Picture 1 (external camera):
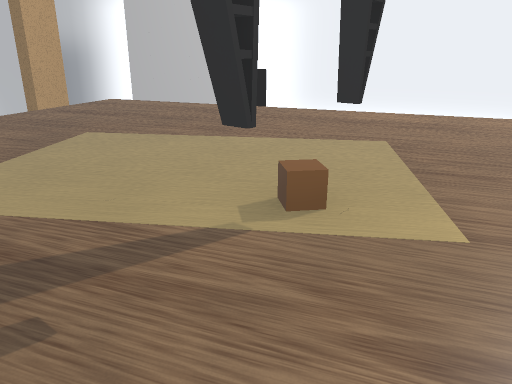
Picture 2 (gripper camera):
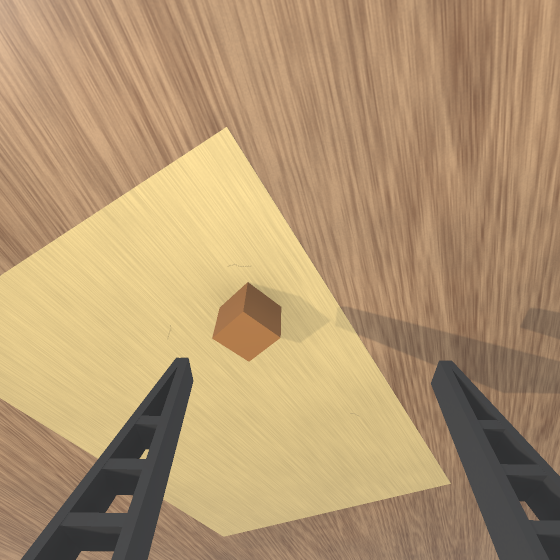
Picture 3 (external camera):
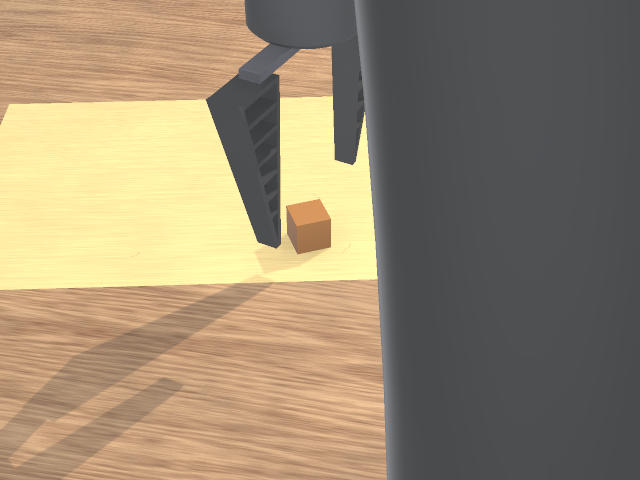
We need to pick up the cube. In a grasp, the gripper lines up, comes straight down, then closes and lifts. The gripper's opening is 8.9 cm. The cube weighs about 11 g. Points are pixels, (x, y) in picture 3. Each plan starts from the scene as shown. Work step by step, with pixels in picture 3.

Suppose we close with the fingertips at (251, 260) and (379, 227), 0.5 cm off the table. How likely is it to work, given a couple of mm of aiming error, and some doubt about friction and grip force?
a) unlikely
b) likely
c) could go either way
Way in: clear.
The fingers overlap it by 1.8 cm from their tips.
Width at the pads: 2.2 cm
Once gripped, the pads press on it head-on.
Weight: about 11 g
Center of mass: (308, 226), 1.0 cm horizontally from the middle of where it's gripped
The pads can hold that.
Answer: b

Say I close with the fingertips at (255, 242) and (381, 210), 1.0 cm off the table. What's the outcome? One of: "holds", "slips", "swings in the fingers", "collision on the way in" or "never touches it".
Way in: clear.
The fingers overlap it by 1.3 cm from their tips.
Width at the pads: 2.3 cm
Once gripped, the pads press on it head-on.
Weight: about 11 g
Center of mass: (308, 226), 0.1 cm horizontally from the middle of where it's gripped
The pads can hold that.
Answer: holds

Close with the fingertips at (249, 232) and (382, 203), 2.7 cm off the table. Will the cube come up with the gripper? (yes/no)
Way in: clear.
Between the pads: nothing. They close 0.3 cm short of it.
Answer: no
